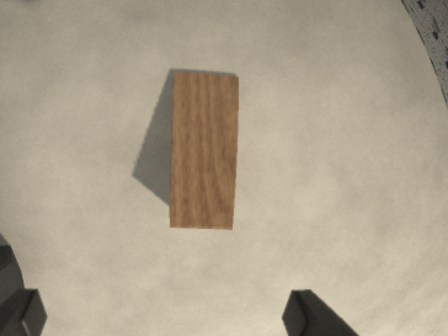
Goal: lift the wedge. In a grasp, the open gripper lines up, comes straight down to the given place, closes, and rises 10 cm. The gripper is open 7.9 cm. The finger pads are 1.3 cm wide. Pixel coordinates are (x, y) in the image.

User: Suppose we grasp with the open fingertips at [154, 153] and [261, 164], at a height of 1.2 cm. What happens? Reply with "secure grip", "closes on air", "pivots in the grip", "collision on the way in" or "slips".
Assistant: secure grip
